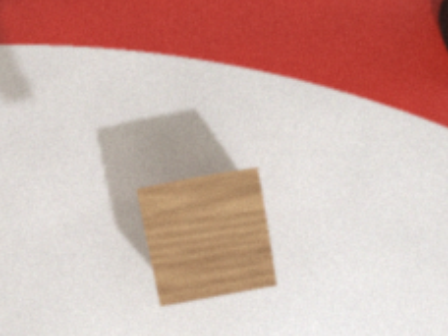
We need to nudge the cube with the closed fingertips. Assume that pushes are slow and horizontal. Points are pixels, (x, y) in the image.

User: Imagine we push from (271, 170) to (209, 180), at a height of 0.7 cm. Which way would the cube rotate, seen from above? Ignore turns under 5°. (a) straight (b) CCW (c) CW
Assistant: b
